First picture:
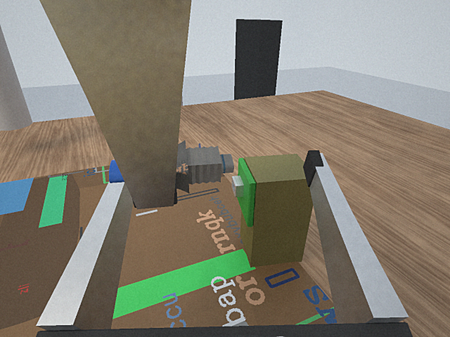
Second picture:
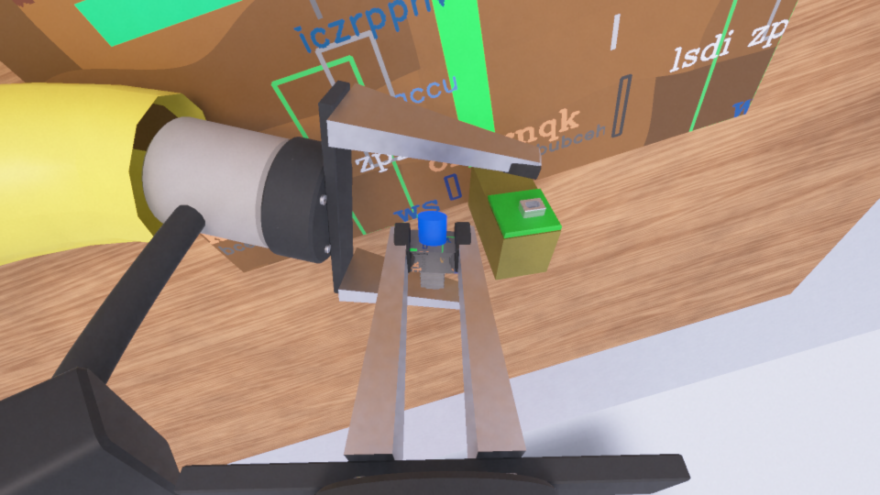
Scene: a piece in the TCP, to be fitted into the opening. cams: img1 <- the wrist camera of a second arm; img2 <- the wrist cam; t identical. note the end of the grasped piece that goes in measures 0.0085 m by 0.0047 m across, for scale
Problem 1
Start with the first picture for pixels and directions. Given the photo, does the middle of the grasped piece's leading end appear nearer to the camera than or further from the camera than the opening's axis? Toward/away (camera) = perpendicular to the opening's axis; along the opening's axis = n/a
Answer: Nearer
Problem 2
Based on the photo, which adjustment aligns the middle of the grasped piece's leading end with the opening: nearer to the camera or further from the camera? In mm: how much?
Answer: Further, 95.9 mm
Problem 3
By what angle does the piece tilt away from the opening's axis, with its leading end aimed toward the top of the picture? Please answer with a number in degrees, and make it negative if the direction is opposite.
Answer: 0
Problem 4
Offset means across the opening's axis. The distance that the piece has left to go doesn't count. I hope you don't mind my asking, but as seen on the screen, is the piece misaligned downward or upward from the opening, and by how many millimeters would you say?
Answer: Upward, 12.3 mm
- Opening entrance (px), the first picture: [233, 186]
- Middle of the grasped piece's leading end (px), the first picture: [232, 163]
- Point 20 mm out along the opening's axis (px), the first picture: [206, 188]
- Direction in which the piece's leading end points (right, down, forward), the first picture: [0.98, -0.07, 0.16]
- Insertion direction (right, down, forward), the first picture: [0.98, -0.07, 0.16]
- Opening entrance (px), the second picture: [532, 204]
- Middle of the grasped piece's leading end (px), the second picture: [433, 285]
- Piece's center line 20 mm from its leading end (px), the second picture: [432, 258]
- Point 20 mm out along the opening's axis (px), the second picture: [539, 179]
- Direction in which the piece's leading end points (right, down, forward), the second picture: [-0.01, 0.65, 0.76]
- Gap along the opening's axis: 16.8 mm
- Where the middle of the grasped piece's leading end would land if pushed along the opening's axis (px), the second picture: [433, 304]
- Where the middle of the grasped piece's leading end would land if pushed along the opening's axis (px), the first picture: [272, 160]
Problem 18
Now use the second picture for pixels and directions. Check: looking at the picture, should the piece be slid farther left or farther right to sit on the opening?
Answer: Farther right
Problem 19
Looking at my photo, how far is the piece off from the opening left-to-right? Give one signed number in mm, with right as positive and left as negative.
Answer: -46.0 mm
